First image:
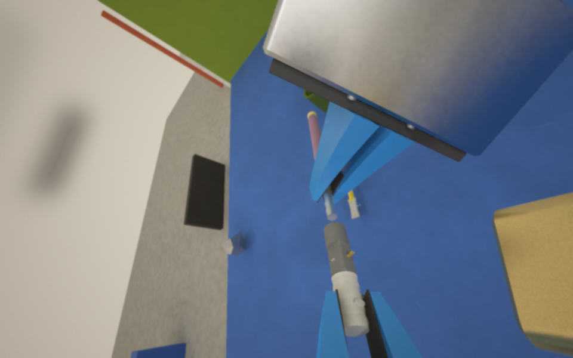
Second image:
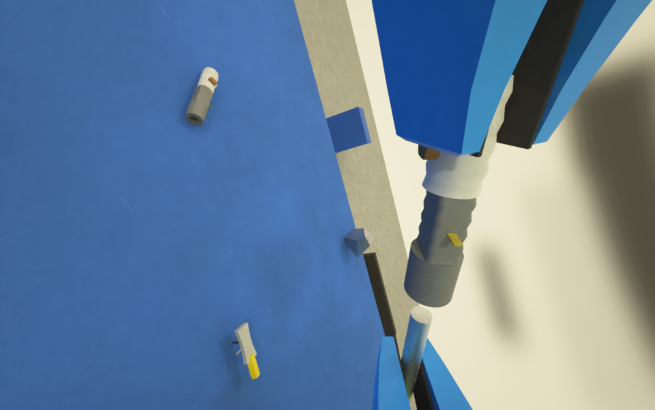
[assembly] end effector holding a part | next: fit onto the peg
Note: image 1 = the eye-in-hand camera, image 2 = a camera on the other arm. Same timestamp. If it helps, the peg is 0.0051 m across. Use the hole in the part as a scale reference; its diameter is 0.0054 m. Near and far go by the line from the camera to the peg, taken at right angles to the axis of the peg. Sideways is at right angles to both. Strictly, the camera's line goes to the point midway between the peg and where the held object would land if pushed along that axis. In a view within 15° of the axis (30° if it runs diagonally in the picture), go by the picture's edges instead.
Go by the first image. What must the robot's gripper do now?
It's lined up and straight, so push it straight on.

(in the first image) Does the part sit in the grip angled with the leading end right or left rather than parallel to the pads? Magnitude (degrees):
0°
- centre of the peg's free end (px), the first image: (332, 217)
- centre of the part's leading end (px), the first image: (334, 228)
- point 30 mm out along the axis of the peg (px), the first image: (342, 269)
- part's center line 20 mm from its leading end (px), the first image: (341, 265)
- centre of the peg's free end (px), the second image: (421, 314)
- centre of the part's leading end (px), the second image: (427, 290)
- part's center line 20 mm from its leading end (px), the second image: (444, 214)
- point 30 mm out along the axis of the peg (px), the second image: (446, 205)
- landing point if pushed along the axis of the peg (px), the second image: (421, 314)
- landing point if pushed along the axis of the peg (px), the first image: (332, 217)
